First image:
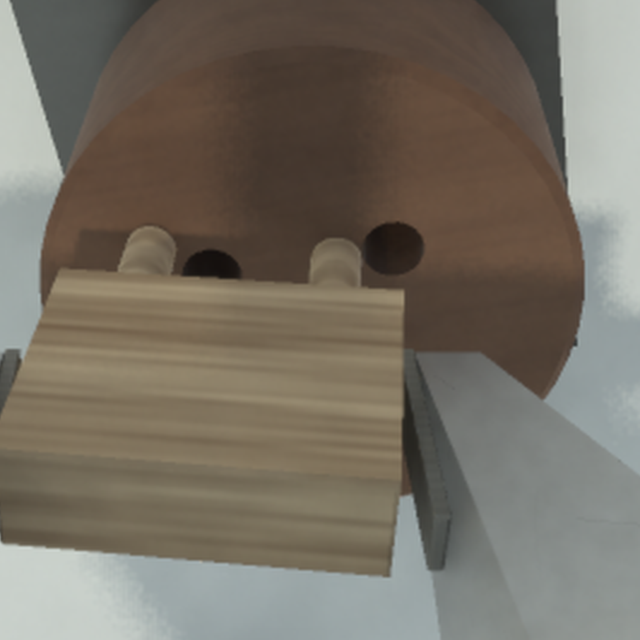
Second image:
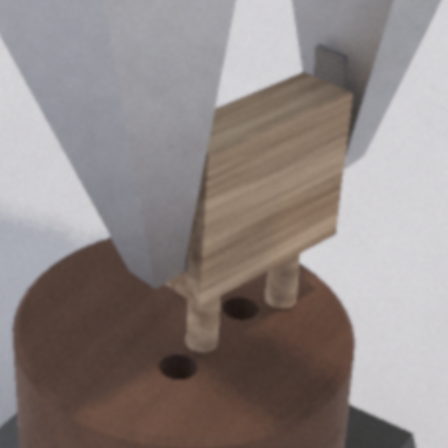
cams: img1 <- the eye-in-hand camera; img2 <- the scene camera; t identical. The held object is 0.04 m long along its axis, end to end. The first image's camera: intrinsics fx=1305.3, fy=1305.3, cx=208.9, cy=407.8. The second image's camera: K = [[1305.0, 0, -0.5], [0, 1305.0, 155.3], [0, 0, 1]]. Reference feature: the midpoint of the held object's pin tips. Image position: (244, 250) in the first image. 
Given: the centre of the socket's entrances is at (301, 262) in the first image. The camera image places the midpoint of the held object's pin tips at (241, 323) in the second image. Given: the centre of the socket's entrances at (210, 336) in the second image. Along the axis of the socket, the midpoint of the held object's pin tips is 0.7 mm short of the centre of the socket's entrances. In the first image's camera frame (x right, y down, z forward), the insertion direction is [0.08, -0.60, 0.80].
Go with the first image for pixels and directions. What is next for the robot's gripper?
Swing the held object's rear end 3 degrees right, pivoting on its tip. Turn it 12 degrees counterclockwise, as seen from its rear end. Shift the held object 0.6 cm right and 0.1 cm to the far side. Then push it straight in.
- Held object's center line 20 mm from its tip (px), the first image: (221, 365)
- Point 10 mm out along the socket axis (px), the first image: (299, 315)
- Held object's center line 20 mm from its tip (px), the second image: (249, 222)
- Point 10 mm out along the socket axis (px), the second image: (211, 289)
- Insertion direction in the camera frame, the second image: [0.06, 0.85, 0.52]
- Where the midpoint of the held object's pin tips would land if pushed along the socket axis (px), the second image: (241, 326)
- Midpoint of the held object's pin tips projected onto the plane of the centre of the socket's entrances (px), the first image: (244, 247)
